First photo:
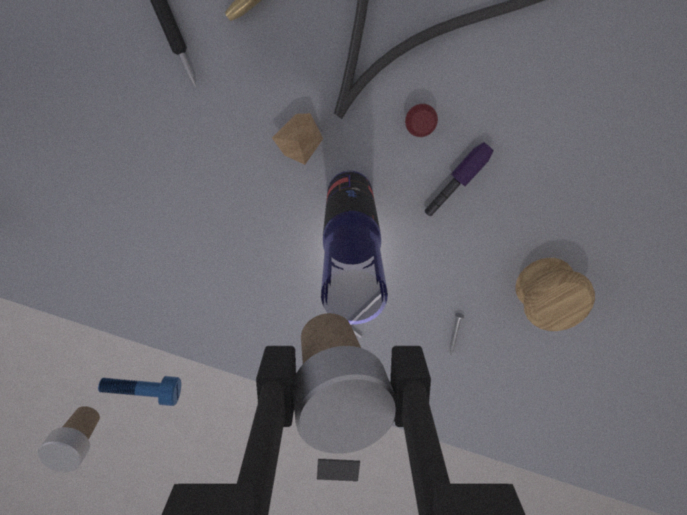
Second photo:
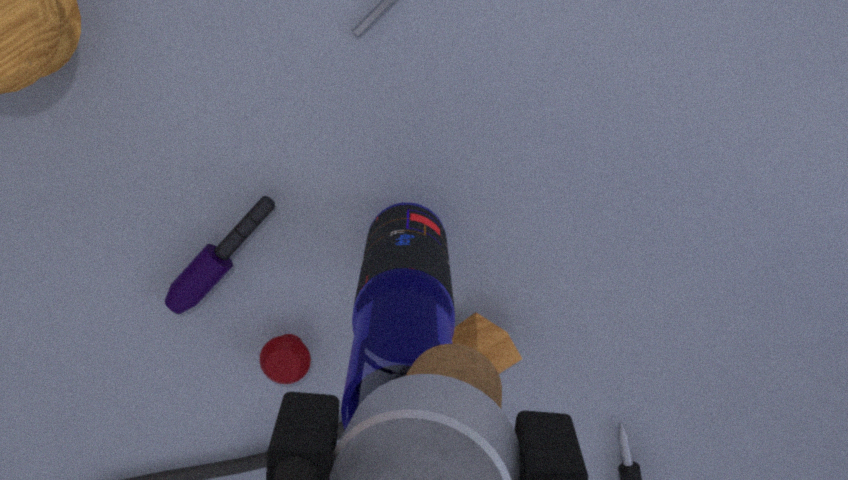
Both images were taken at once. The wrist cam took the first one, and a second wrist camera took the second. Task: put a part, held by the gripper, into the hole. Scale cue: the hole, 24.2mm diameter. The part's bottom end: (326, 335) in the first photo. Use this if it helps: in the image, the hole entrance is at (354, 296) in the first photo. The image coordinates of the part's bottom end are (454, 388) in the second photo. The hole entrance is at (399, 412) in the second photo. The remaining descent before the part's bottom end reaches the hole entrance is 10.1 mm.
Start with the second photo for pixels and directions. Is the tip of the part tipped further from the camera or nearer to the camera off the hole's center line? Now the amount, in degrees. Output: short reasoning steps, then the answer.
If it were straight, the part would be seen about 27° from end-on
It's seen about 26° from end-on
Its back end leans 27 - 26 = 1° nearer to the camera, so its tip points further from the camera
So: 1° further

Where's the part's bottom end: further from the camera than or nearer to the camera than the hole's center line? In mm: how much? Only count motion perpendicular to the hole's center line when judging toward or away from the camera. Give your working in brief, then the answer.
The second photo: tip at (454, 388), hole at (399, 412)
The first photo: tip at (326, 335), hole at (354, 296)
Let g be the gap along the axis, d the offset away from the second photo's camera, and s the offset to the right in the second photo
s ≈ 12.4 mm
In the second photo it looks -5.5 mm out along the axis: 0.47 g + 0.88 d - 0.06 s = -5.5
In the first photo it looks 15.2 mm out along the axis: 0.5 g - 0.86 d + 0.06 s = 15.2
Solving: g = 10.2 mm, d = -10.9 mm
So: 10.9 mm nearer

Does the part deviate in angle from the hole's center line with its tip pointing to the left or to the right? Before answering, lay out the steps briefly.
Tip at (454, 388)
30 mm back along its center line: (431, 457)
If it were straight, that would be at (461, 462)
The difference has a component of 29.1 px to the left
At about 5.42 px/mm, that's 29.1 / 5.42 = 5.4 mm
Its back end leans asin(5.4 / 30) = 10° that way, so its tip points to the right
So: right

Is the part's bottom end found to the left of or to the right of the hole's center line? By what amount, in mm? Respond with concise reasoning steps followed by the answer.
Tip at (454, 388), hole at (399, 412)
Gap along the axis ≈ 10.1 mm
Pushed straight in, it lands at (452, 368)
Its miss has a component of 53.5 px to the right
Scale that way ≈ 4.33 px/mm
Offset = 53.5 / 4.33 = 12.4 mm
So: 12.4 mm right
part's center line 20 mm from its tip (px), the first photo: (335, 367)
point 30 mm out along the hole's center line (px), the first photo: (356, 339)
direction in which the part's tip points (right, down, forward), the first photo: [-0.18, -0.43, 0.88]
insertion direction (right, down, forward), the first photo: [0.00, -0.43, 0.90]
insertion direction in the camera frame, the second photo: [-0.01, -0.29, 0.96]
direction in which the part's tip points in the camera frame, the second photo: [0.17, -0.26, 0.95]
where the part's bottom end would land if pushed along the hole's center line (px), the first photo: (327, 321)
